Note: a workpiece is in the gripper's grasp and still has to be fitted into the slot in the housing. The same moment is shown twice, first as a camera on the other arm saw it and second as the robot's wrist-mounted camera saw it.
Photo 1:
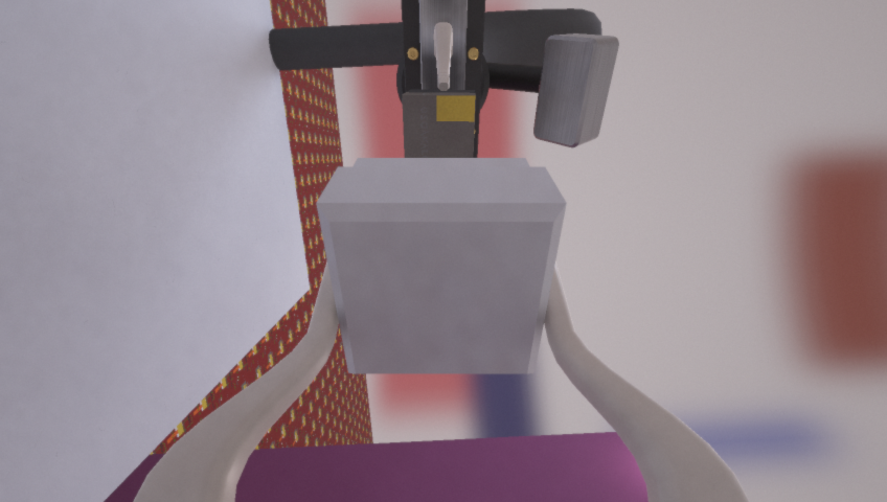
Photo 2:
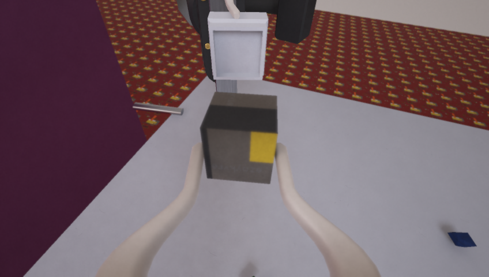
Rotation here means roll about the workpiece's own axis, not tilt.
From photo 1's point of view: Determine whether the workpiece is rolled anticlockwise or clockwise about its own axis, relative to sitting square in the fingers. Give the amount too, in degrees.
0°
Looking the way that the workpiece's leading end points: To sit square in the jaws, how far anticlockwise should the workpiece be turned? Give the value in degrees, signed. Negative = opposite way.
0
